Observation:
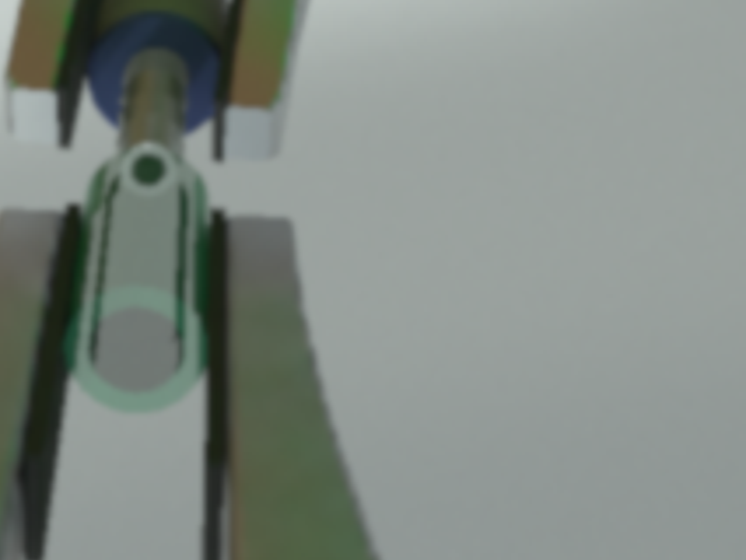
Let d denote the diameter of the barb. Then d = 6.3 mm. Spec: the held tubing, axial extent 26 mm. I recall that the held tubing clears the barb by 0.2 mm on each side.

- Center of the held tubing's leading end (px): [147, 202]
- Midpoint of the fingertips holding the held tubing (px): [145, 251]
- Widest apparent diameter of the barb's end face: 56 px
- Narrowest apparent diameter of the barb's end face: 51 px
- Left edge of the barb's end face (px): [120, 167]
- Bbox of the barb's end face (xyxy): [120, 144, 176, 195]
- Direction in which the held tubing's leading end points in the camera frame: [0.03, -0.38, 0.93]
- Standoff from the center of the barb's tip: 17.7 mm
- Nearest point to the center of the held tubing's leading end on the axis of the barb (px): [141, 251]
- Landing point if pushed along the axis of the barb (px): [153, 124]
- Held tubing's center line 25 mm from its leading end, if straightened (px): [135, 340]
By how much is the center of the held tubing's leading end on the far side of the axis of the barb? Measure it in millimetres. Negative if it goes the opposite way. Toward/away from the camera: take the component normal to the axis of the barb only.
-4.4
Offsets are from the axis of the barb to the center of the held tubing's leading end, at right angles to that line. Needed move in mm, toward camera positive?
-4.4 mm
